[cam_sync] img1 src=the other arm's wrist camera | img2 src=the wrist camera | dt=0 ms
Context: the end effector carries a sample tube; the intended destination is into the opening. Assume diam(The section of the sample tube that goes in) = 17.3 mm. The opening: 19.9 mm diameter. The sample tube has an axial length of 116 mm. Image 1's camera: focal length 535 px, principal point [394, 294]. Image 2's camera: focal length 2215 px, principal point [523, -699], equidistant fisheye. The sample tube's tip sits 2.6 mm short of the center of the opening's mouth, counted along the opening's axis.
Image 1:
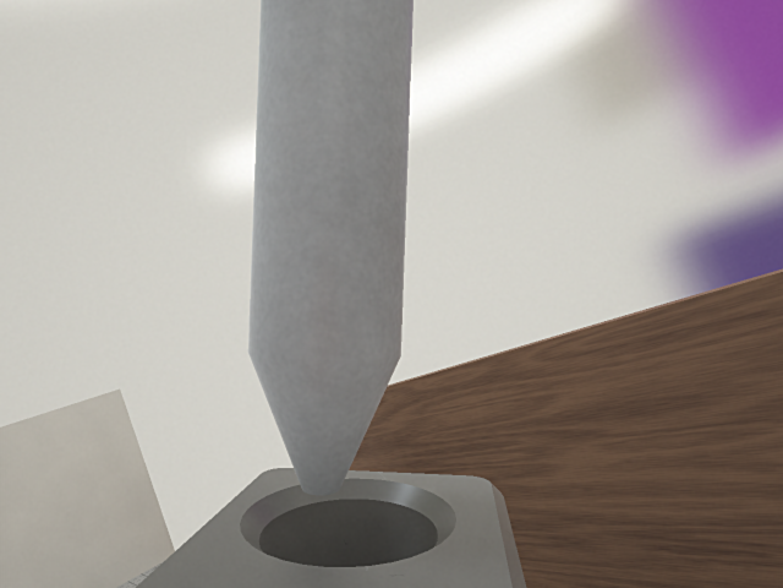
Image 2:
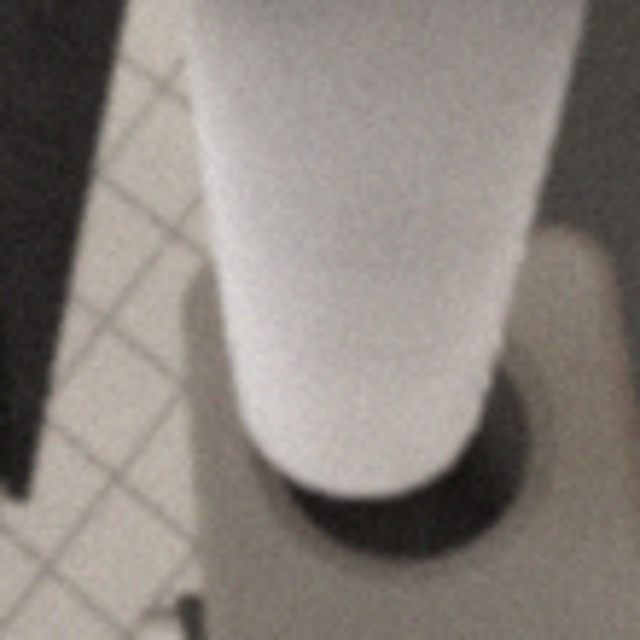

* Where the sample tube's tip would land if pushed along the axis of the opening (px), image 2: [358, 435]
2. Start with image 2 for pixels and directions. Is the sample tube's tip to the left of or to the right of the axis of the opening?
Left
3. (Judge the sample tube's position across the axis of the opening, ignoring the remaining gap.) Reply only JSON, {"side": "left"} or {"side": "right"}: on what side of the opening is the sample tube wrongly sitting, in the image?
{"side": "left"}
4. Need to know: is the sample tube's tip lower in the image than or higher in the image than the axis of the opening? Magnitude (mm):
0.1 mm lower
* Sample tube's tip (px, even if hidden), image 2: [358, 427]
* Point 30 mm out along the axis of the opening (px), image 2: [404, 334]
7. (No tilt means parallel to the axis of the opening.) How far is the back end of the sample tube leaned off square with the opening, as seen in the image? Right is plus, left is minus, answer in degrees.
2°
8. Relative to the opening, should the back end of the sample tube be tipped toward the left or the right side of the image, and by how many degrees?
Toward the left side, 2 degrees
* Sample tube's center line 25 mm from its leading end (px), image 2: [362, 343]
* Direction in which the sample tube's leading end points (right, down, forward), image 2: [-0.08, 0.67, 0.74]
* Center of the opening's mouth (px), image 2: [403, 435]
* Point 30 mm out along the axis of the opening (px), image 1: [352, 248]
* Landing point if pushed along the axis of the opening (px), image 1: [320, 511]
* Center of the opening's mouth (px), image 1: [349, 514]
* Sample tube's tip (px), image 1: [321, 488]
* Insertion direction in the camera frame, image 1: [-0.01, 1.00, -0.01]
